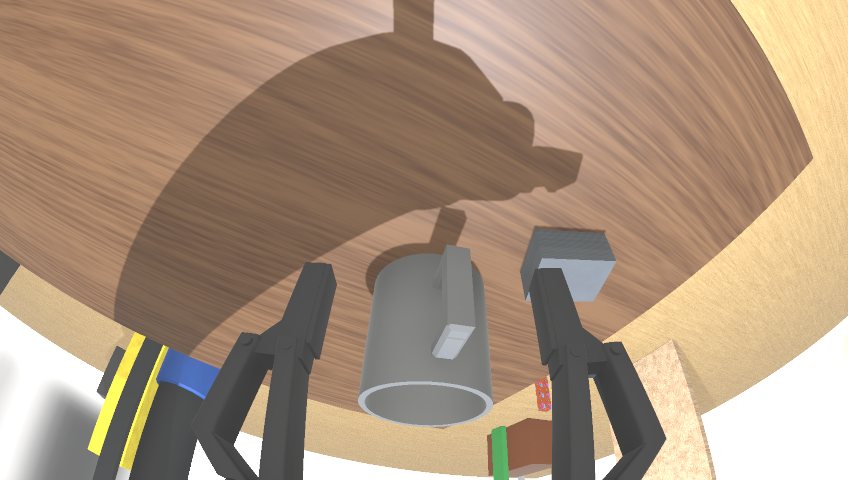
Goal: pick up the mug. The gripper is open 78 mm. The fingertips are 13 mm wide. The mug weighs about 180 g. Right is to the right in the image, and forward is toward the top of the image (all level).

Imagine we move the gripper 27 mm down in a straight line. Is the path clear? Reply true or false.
true
